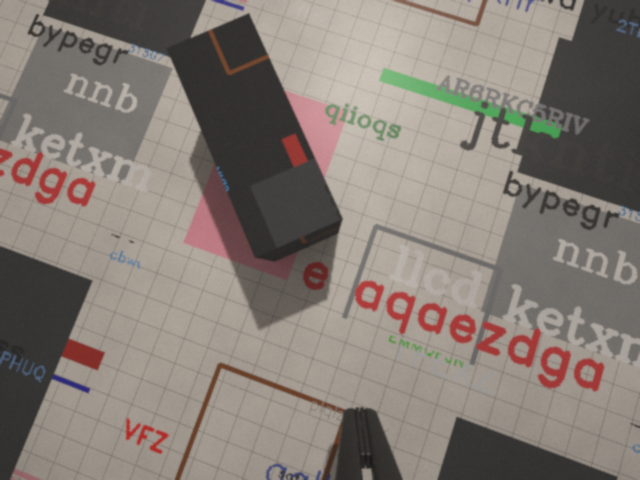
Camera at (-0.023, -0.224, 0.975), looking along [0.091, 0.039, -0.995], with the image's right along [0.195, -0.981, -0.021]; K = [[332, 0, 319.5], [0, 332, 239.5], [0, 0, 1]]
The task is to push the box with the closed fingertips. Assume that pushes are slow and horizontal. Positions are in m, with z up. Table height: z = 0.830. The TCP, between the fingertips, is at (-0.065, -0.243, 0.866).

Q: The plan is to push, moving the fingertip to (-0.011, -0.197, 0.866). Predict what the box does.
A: It slides, and turns clockwise by about 10° (seen from above).
